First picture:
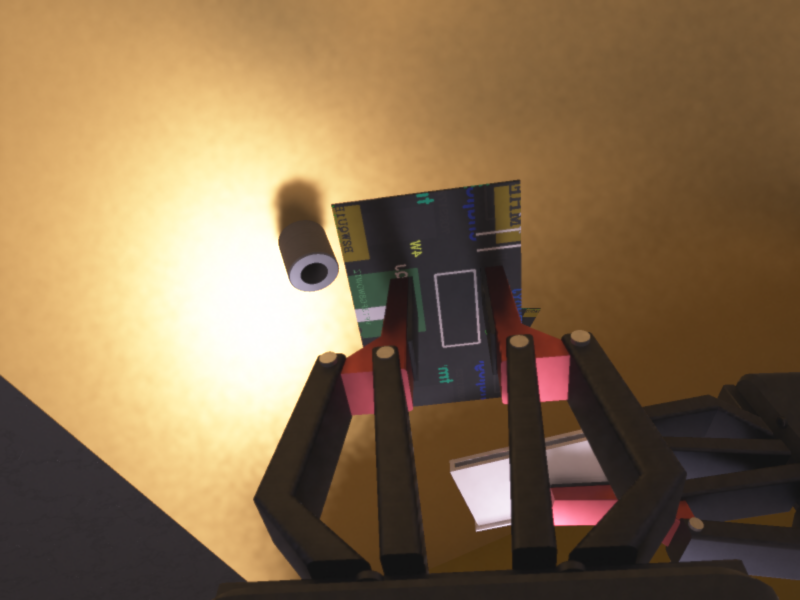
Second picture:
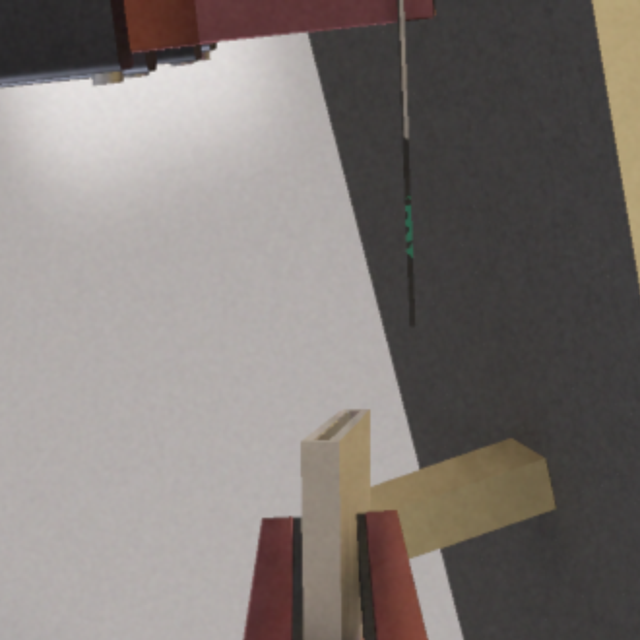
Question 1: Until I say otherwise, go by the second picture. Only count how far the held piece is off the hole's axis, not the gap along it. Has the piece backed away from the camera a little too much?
Yes
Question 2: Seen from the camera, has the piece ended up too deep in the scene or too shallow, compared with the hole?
Too deep
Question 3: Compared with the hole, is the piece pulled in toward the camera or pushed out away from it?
Pushed out
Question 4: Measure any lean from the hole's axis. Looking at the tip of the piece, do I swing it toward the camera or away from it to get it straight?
Toward
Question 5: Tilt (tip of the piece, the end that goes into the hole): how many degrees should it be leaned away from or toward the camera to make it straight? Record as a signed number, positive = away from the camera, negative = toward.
-14°
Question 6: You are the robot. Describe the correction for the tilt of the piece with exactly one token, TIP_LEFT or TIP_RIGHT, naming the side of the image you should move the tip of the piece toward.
TIP_LEFT
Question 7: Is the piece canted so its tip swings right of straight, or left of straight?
Right
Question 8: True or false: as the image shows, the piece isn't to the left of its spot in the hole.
True
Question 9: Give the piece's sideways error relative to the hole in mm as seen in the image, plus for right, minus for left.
+12 mm
